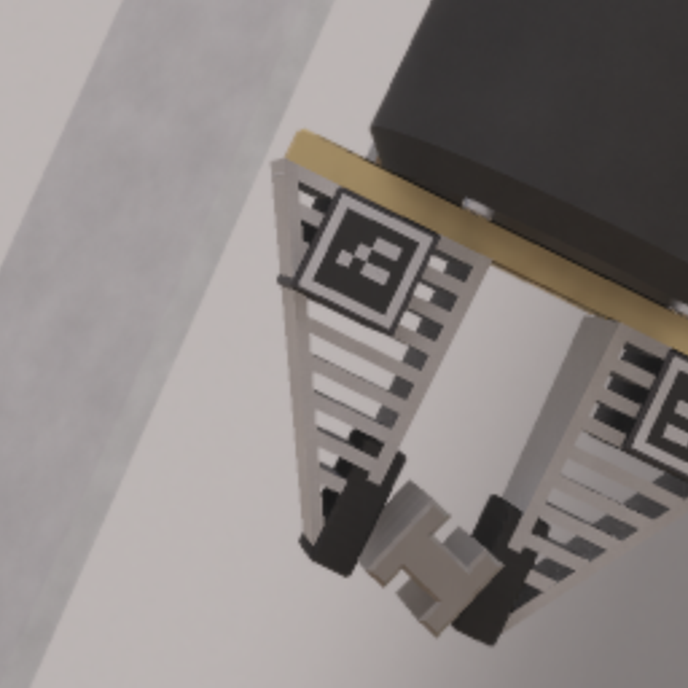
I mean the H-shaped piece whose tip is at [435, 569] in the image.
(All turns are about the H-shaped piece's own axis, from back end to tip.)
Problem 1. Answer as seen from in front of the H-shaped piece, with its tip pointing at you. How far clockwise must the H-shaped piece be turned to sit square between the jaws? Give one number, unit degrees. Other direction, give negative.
-18
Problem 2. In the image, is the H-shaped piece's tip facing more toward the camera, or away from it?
toward
